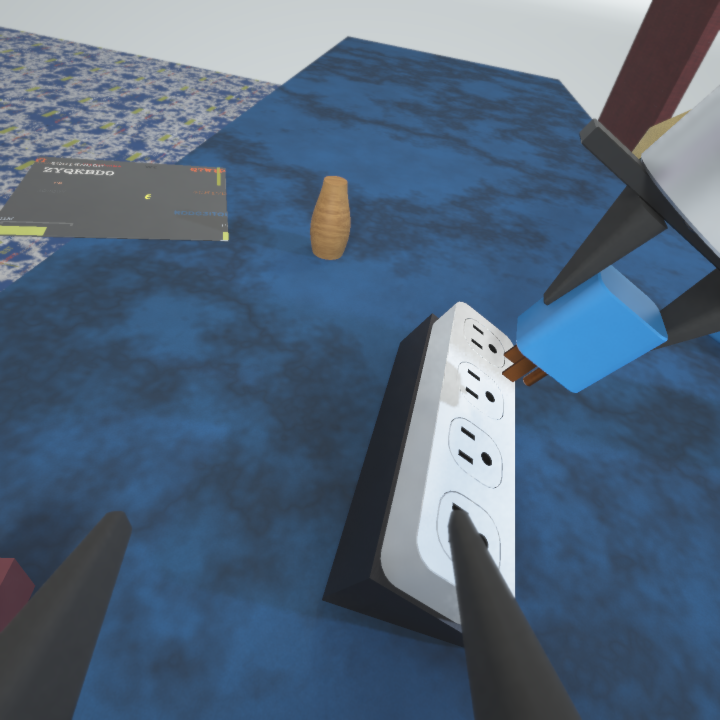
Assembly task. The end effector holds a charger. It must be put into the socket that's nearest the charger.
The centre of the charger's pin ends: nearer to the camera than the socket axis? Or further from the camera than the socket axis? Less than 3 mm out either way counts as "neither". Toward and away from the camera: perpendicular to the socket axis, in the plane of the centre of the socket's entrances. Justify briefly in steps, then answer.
Leading end at (516, 374), socket at (481, 389)
Gap along the axis ≈ 21.2 mm
Pushed straight in, it lands at (481, 398)
Its miss has a component of 4.9 px nearer to the camera
Scale that way ≈ 1.1 px/mm
Offset = 4.9 / 1.1 = 4.5 mm
So: nearer
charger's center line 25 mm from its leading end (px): (563, 342)
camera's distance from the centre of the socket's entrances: 22.9 cm
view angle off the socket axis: 60°
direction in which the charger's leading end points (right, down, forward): [-0.53, 0.53, 0.66]
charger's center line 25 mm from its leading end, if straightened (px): (564, 342)
